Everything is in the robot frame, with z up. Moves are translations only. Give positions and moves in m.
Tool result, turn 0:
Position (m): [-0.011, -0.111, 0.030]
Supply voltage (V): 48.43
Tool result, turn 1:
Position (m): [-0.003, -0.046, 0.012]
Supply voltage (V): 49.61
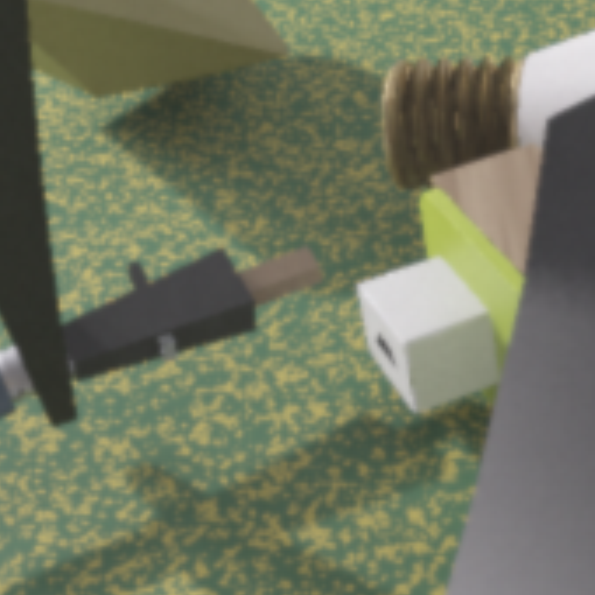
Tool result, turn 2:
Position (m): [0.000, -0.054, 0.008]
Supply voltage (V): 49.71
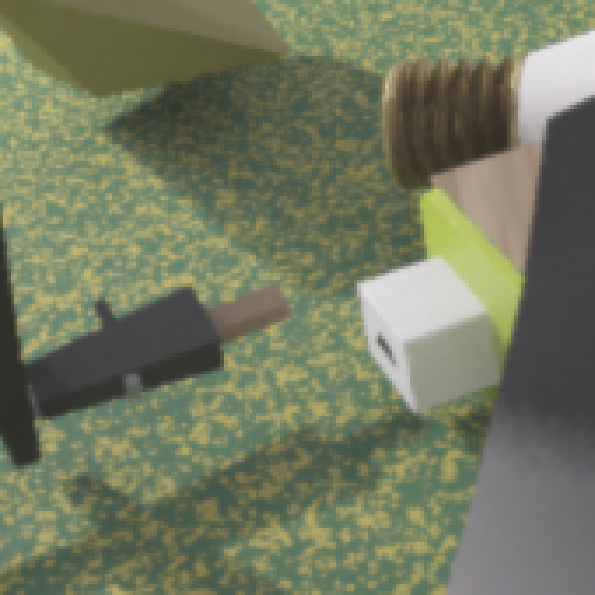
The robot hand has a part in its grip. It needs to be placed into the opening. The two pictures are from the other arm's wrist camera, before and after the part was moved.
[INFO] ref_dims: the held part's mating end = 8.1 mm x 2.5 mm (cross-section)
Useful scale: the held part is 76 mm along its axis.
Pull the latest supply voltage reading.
49.71 V
